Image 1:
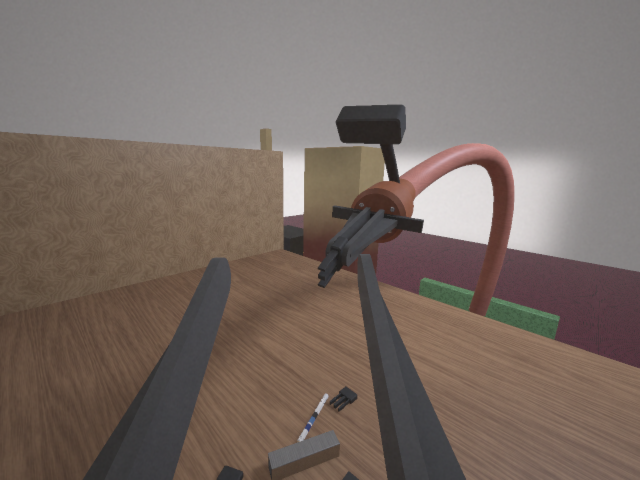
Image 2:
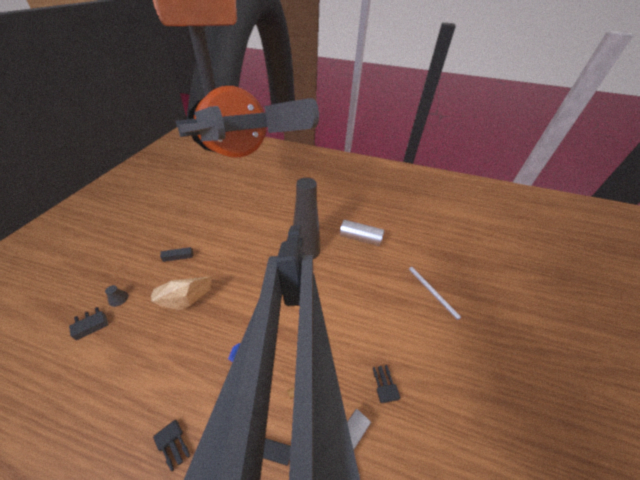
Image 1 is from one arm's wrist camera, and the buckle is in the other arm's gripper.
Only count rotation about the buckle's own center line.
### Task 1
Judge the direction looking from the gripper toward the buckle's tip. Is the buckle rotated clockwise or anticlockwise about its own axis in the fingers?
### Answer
Anticlockwise
